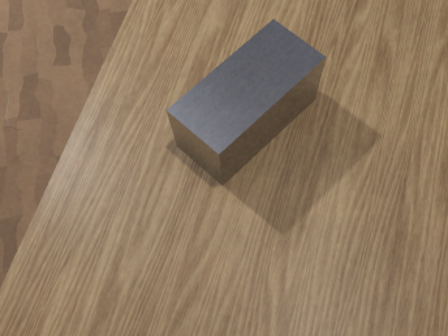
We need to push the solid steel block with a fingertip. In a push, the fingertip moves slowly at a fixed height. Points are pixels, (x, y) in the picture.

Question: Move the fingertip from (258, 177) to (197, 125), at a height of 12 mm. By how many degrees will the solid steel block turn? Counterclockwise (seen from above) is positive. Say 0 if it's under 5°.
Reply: -38
